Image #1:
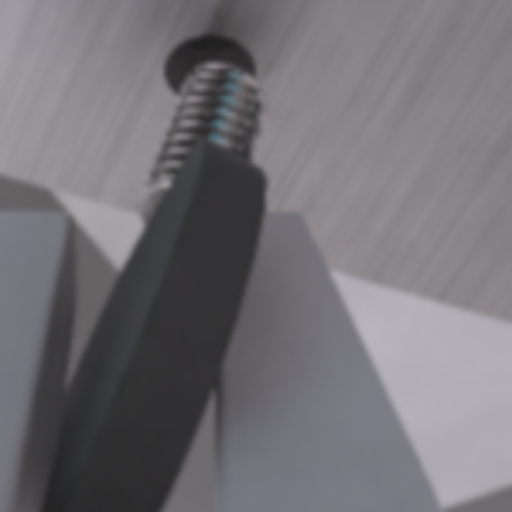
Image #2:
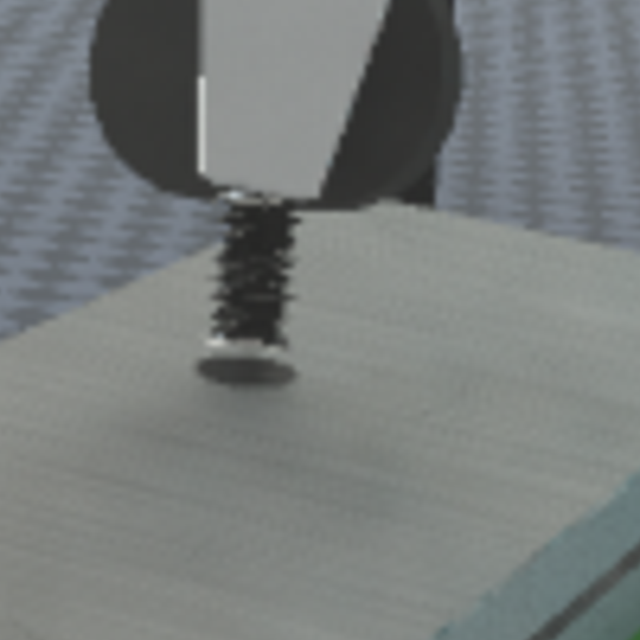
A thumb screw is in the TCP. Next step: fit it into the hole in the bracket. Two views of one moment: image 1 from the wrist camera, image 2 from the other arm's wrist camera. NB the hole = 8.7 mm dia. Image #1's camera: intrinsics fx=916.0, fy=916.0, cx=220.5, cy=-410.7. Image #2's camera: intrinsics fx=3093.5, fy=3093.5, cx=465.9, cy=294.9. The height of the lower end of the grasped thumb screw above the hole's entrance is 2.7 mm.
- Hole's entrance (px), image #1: (209, 71)
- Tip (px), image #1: (226, 95)
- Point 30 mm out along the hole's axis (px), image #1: (204, 464)
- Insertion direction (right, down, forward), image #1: [0.00, -0.32, 0.95]
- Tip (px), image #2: (247, 346)
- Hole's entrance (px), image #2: (246, 371)
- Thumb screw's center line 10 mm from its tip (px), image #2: (258, 226)
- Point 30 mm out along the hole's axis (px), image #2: (275, 20)
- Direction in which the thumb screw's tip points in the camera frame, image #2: [-0.10, 1.00, 0.00]
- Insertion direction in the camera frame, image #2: [-0.10, 0.95, 0.28]
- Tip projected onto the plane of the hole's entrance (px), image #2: (244, 377)
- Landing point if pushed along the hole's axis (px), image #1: (226, 71)
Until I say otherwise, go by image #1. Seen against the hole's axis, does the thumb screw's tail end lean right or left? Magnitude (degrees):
16° left
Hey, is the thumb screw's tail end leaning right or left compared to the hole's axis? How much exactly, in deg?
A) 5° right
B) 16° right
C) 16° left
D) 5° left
C
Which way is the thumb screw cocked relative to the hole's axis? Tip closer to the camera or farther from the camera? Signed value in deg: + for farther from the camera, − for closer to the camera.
0
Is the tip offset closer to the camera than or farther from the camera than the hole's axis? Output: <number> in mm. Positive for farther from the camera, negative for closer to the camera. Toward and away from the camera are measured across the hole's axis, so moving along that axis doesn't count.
0.0
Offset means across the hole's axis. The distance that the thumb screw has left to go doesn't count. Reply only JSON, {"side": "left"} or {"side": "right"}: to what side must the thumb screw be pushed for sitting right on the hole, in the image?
{"side": "left"}
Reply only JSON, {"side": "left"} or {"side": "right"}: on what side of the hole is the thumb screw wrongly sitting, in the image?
{"side": "right"}
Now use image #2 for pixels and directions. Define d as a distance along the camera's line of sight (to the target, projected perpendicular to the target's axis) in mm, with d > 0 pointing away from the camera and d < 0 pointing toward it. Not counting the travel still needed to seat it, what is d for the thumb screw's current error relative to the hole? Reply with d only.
-1.6
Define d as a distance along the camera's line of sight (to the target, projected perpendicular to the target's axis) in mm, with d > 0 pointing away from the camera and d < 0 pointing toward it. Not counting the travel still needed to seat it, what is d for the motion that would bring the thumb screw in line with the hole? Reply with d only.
1.6
